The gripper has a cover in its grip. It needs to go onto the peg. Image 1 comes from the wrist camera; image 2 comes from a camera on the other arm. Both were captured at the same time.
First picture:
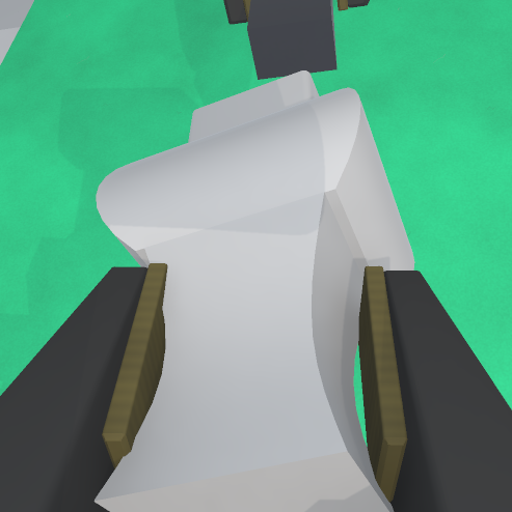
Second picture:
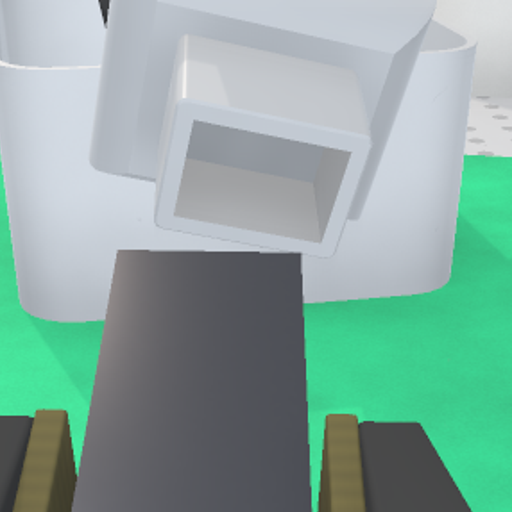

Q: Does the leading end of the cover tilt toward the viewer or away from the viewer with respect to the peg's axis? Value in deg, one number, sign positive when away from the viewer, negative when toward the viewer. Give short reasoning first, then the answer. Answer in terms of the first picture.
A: If it were straight, the cover would be seen about 35° from end-on
It's seen about 34° from end-on
Its rear end leans 35 - 34 = 1° toward the viewer, so its leading end points away from the viewer
Answer: 1

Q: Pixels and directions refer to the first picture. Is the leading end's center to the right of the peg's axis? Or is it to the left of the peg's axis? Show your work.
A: Leading end at (266, 127), peg at (293, 49)
Gap along the axis ≈ 23.1 mm
Pushed straight on, it lands at (271, 58)
Its miss has a component of 21.4 px to the left
Scale that way ≈ 5.1 px/mm
Offset = 21.4 / 5.1 = 4.2 mm
Answer: left

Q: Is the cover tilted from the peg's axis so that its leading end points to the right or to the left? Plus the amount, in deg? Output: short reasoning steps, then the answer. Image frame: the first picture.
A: Leading end at (266, 127)
50 mm back along its center line: (263, 369)
If it were straight, that would be at (248, 374)
The difference has a component of 14.9 px to the right
At about 8.47 px/mm, that's 14.9 / 8.47 = 1.8 mm
Its rear end leans asin(1.8 / 50) = 2° that way, so its leading end points to the left
Answer: left, 2°

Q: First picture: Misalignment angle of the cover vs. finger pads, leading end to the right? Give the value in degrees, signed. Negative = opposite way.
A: -2

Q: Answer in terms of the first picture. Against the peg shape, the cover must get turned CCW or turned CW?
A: CW

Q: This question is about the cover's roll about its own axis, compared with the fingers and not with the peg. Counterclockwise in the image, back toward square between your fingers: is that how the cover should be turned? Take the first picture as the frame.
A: No

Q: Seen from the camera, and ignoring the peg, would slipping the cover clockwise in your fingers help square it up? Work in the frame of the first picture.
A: Yes

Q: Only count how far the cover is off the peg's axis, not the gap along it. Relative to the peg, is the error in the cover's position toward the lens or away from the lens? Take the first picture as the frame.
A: Away from the lens

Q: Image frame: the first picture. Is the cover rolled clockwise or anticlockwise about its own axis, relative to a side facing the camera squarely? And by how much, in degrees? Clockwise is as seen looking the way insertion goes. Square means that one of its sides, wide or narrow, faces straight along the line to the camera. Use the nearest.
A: anticlockwise, 23°

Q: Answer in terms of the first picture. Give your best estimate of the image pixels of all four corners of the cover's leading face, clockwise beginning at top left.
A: (190, 110), (308, 67), (338, 143), (230, 179)

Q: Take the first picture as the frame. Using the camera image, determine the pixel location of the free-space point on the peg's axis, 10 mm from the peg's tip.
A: (292, 77)

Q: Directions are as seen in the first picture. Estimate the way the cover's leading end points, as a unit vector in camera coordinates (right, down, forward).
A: [-0.02, -0.74, 0.67]

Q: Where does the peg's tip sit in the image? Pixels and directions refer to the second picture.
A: (210, 301)

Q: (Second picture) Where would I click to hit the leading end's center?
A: (260, 184)

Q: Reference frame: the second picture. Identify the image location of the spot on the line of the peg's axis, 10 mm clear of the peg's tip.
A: (213, 241)

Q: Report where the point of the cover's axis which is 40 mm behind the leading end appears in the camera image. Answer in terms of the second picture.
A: (249, 26)

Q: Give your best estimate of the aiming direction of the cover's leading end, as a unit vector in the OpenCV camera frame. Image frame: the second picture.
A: [0.03, 0.72, -0.69]

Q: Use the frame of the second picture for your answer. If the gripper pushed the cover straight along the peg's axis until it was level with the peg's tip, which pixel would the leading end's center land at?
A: (259, 313)

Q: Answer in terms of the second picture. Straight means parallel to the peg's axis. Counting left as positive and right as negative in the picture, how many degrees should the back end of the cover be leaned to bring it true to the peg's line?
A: -2°
